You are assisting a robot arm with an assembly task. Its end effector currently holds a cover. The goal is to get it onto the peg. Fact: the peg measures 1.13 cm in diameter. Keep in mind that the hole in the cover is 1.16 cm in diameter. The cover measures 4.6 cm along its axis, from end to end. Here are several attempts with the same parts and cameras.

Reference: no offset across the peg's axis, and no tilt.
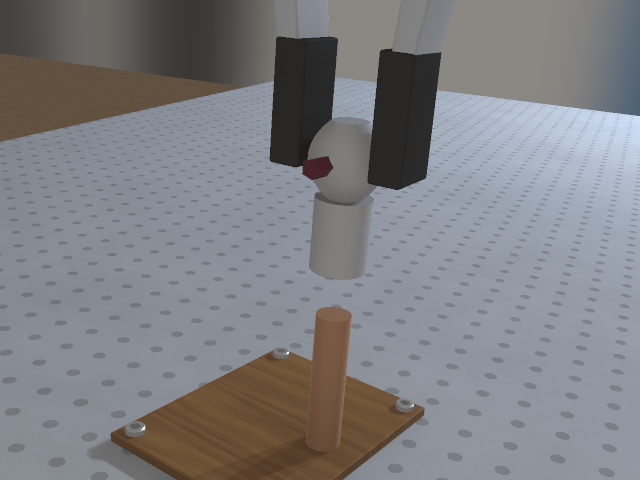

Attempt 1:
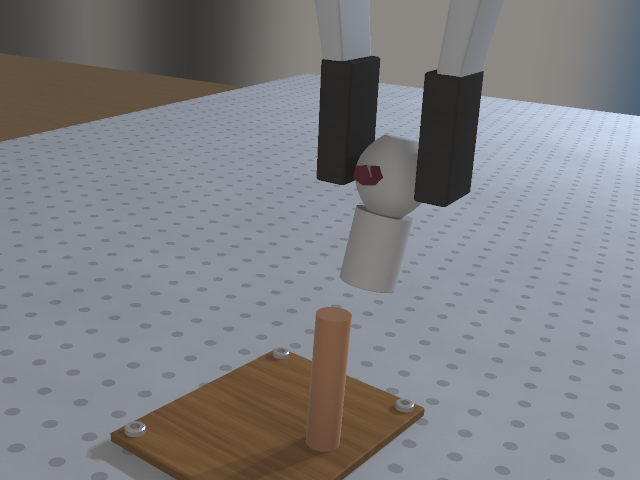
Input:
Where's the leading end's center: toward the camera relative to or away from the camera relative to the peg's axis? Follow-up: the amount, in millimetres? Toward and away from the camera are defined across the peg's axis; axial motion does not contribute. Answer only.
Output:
1.5 mm away

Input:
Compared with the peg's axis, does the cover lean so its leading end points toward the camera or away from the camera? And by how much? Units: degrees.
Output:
7.9° toward

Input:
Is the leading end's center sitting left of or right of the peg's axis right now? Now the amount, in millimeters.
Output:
9.4 mm right
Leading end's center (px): (367, 283)
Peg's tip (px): (333, 314)
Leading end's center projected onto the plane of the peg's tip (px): (363, 315)

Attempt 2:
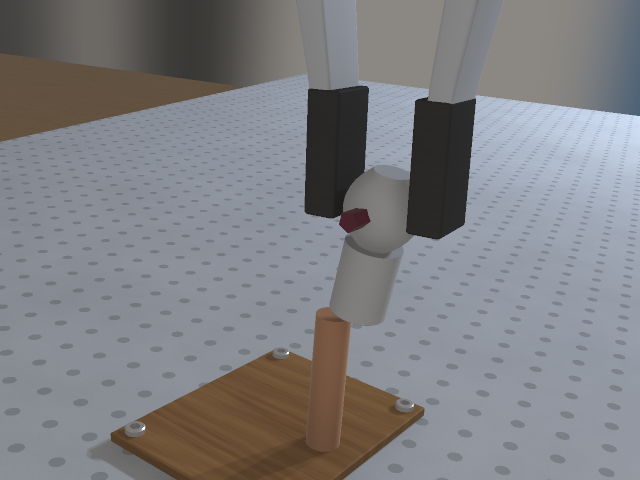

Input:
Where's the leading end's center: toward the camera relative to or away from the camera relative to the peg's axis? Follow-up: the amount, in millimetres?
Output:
3.7 mm toward

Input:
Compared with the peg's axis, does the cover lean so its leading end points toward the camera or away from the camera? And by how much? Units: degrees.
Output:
5.2° away

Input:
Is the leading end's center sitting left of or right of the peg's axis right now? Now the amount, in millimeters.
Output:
7.2 mm right
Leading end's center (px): (357, 310)
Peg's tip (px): (333, 314)
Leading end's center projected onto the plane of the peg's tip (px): (356, 321)

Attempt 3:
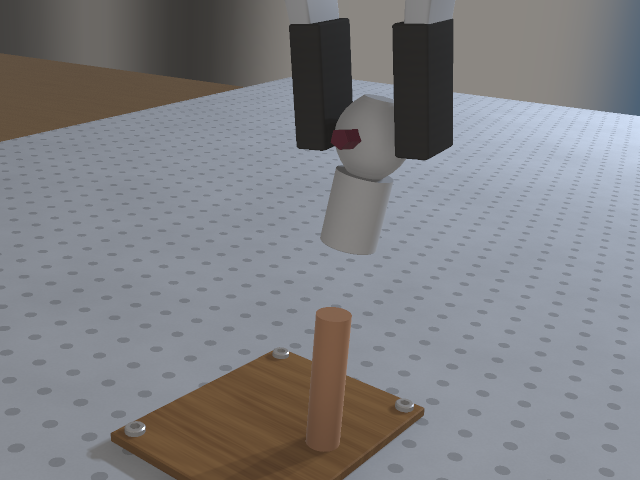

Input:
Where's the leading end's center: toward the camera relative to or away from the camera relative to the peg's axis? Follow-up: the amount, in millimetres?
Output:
4.5 mm away

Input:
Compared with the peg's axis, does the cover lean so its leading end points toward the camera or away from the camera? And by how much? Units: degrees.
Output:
1.4° toward

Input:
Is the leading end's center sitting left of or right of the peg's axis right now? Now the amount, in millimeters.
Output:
2.4 mm right
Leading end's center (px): (347, 244)
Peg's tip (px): (333, 314)
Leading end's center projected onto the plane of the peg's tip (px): (342, 309)

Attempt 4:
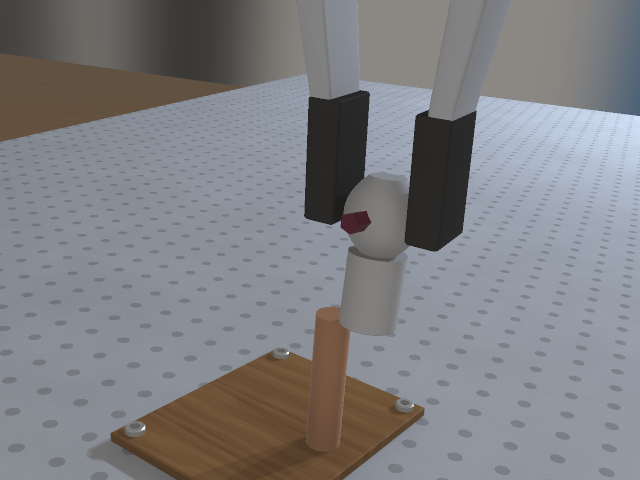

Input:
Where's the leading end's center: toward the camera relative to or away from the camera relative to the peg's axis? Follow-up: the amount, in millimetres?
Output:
7.2 mm toward

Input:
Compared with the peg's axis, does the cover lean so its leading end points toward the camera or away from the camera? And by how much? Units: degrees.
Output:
4.1° toward

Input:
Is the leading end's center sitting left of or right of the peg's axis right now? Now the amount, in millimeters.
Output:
10.7 mm right
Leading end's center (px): (367, 324)
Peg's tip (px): (333, 314)
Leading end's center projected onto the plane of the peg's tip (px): (367, 327)

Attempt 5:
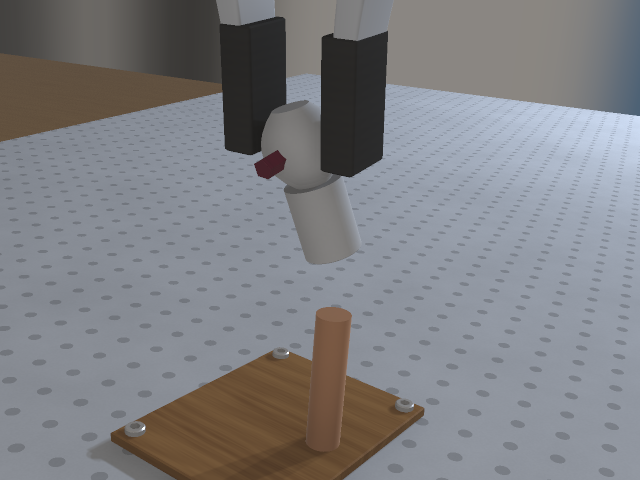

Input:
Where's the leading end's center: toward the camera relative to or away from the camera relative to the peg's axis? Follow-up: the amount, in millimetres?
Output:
0.9 mm toward

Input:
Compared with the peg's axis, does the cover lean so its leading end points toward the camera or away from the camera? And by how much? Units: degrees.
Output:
3.6° away

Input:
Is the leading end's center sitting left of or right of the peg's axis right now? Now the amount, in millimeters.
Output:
1.7 mm left
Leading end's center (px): (333, 251)
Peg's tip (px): (333, 314)
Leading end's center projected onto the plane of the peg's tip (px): (328, 315)
